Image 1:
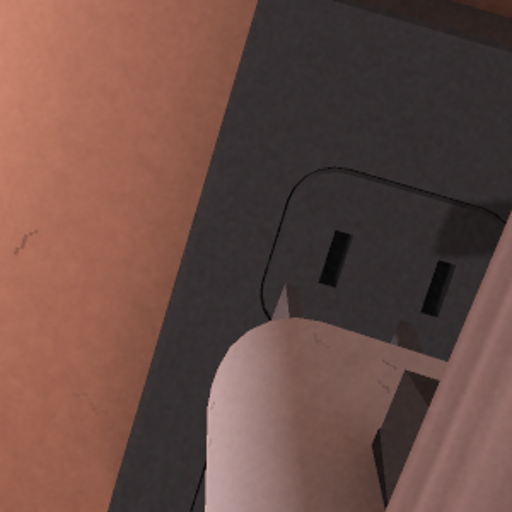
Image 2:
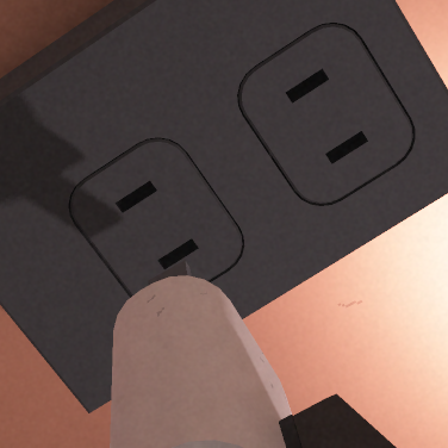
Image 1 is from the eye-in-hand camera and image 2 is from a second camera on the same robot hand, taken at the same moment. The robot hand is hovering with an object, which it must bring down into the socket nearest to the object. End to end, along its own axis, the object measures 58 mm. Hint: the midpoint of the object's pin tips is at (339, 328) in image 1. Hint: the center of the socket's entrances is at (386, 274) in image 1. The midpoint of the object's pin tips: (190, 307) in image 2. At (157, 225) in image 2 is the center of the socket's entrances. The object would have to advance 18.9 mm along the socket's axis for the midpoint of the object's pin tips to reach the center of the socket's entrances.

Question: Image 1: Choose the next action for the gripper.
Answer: Swing the object's rear end 3° left, pivoting on its tip. Roll it 3° counterclockwise, as seen from its rear end. Move the object 6.0 mm right and 2.3 mm away from the camera. Then slide it straight in.

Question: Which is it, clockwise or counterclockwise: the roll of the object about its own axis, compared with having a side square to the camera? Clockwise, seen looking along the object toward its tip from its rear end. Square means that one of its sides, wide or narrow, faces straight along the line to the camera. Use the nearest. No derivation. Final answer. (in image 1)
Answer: clockwise
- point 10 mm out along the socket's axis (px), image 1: (392, 308)
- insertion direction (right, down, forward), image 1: [0.06, -0.22, 0.97]
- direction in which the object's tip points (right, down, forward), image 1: [0.00, -0.24, 0.97]
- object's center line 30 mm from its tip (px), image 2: (208, 417)
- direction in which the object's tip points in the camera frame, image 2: [0.00, -0.24, 0.97]
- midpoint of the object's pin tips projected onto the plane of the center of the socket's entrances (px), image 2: (179, 253)
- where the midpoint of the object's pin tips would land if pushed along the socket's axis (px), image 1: (334, 260)

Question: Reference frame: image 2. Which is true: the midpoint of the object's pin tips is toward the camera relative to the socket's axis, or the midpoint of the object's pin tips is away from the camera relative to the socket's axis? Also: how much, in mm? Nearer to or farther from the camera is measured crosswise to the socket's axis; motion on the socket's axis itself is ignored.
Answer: away, 5.8 mm

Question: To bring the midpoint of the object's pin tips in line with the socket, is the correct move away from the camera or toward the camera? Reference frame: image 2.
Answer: toward
